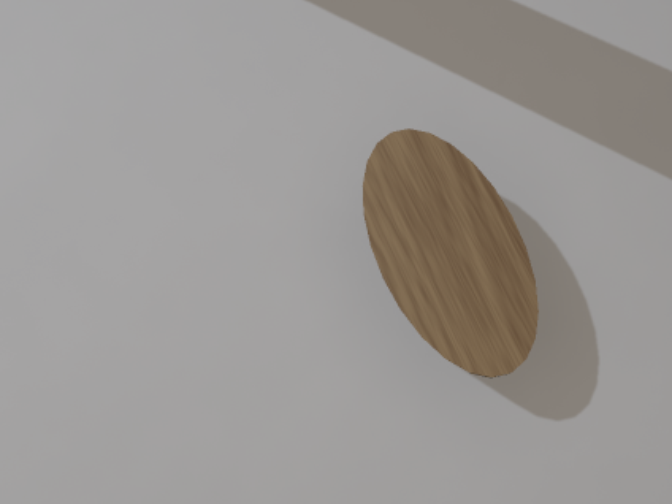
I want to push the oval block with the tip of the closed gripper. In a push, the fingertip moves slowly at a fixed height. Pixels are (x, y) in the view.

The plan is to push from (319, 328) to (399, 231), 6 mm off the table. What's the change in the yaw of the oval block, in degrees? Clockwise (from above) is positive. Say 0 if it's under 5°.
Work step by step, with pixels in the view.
In the view, it goes mostly up.
The center of mass is at (450, 255). Projected to the push's height, it's at (451, 259).
The push's line passes left of the center of mass.
Pushing up, left of the center of mass, turns it clockwise.
Answer: 20
